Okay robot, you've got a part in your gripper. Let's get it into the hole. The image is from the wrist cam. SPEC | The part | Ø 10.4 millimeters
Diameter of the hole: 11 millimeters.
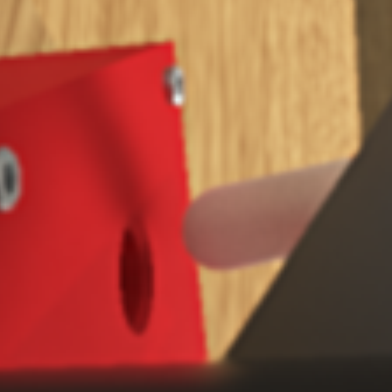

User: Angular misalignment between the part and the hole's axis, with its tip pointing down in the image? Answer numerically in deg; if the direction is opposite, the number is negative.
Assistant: 7.0
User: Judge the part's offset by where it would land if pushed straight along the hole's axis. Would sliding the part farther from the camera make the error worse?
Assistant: Yes
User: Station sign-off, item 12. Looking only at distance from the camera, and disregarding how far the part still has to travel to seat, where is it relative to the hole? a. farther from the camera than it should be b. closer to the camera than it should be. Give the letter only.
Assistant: a
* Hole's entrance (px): [137, 276]
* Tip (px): [183, 237]
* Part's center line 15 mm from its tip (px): [304, 210]
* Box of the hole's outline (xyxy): [122, 227, 151, 326]
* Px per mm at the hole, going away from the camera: 2.6
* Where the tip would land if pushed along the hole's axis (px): [156, 239]
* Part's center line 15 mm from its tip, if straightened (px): [306, 226]
